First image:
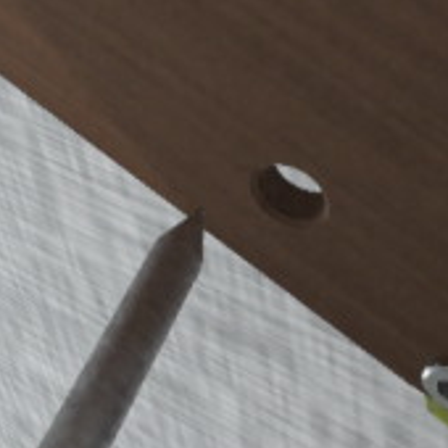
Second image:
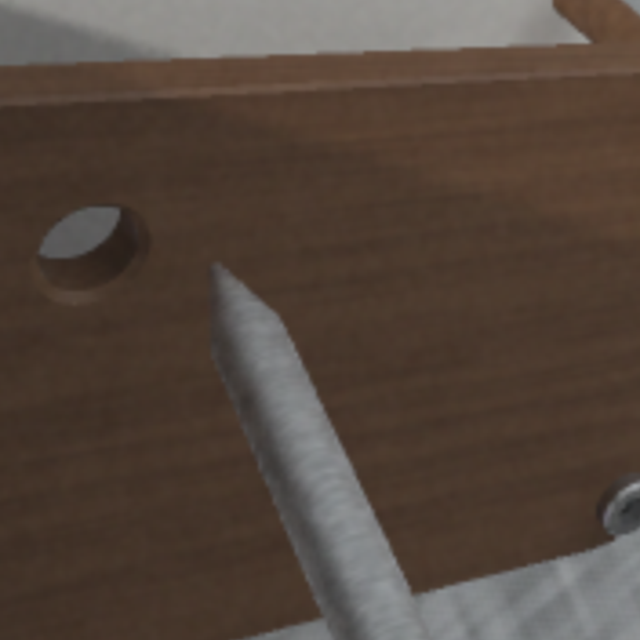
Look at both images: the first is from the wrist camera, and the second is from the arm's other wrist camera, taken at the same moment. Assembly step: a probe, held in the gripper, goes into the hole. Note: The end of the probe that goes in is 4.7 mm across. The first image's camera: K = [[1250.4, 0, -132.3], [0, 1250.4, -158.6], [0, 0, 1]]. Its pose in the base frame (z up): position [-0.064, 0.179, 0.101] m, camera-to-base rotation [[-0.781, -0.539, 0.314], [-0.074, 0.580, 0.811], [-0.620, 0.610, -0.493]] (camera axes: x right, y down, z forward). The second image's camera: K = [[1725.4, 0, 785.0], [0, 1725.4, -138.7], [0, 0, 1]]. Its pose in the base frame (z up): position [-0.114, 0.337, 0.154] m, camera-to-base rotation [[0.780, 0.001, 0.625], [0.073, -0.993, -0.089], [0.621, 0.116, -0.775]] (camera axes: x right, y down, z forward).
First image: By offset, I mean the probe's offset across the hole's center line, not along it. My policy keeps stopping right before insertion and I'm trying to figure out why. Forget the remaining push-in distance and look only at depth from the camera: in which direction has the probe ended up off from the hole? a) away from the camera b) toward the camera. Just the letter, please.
a
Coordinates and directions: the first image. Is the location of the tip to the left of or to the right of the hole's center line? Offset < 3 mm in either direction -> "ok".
left
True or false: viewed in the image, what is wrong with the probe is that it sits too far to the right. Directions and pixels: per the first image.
False
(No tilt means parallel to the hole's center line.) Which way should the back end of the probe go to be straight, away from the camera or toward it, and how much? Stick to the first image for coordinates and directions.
Away from the camera, 8 degrees.
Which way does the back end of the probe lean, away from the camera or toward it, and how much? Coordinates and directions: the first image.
Toward the camera, 8 degrees.
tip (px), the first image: [201, 211]
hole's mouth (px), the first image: [288, 196]
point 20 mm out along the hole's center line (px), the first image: [209, 344]
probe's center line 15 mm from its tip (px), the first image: [147, 311]
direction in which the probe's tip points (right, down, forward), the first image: [0.52, -0.36, 0.77]
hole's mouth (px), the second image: [92, 254]
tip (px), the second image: [214, 266]
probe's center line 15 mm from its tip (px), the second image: [285, 424]
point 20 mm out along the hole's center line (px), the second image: [185, 428]
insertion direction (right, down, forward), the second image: [-0.58, -0.36, 0.73]
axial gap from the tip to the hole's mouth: 6 mm
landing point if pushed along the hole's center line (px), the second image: [184, 218]
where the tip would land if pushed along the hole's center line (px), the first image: [226, 169]
